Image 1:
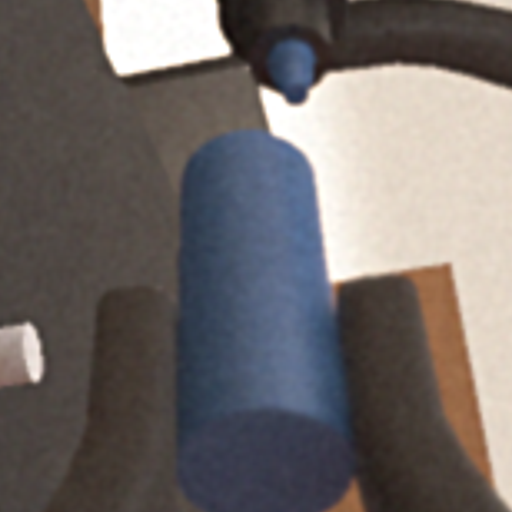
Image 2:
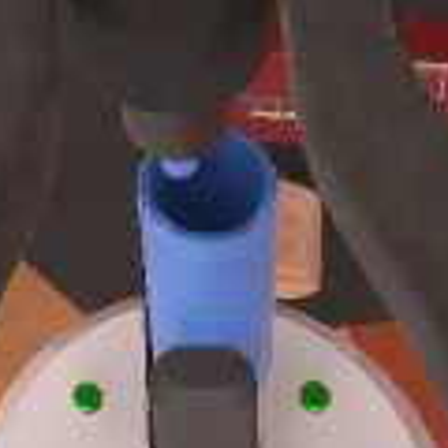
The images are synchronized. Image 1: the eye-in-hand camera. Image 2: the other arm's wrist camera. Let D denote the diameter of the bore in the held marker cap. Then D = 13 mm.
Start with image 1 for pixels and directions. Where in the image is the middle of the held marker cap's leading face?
[248, 185]

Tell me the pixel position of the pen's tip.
[296, 95]

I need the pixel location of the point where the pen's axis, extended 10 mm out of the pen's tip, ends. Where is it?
[304, 142]

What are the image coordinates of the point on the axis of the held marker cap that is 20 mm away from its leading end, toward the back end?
[255, 304]

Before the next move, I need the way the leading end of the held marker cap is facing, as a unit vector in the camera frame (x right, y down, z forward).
[0.05, -0.61, 0.79]

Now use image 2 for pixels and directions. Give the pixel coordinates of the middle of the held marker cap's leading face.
[206, 180]

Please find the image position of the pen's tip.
[179, 163]

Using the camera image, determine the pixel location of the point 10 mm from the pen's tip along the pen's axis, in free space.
[182, 217]

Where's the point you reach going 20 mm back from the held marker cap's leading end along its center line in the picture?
[209, 270]

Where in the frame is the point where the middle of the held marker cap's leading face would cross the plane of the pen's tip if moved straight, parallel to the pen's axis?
[204, 108]

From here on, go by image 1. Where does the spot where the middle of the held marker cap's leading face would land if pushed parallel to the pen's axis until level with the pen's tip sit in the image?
[241, 120]

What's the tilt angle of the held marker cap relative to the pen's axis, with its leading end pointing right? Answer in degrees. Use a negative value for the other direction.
1.3

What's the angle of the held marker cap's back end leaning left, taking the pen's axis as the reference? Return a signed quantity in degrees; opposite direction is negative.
1.3

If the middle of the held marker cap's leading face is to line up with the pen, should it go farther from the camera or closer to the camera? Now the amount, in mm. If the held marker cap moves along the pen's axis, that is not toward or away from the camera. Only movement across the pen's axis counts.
2 mm closer

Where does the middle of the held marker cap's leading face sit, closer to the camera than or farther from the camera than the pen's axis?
Farther

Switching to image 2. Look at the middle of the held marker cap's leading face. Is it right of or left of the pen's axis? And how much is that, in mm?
3 mm right

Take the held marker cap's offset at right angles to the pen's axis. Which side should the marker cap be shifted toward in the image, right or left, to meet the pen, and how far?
Left, 3 mm

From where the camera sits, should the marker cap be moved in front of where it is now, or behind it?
in front

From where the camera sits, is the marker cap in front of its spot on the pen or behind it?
behind
